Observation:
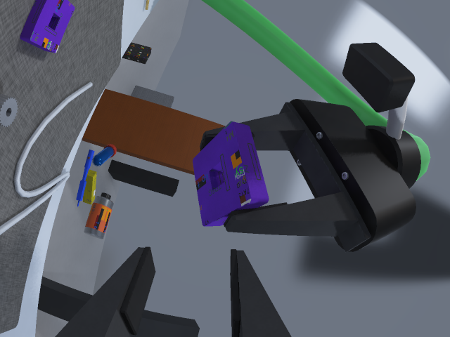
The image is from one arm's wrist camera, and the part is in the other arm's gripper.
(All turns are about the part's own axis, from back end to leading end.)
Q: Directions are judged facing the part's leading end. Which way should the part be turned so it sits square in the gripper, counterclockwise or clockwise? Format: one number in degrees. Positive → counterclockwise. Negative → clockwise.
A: 11

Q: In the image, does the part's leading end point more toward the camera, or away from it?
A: toward

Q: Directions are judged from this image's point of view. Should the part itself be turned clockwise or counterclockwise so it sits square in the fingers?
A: counterclockwise
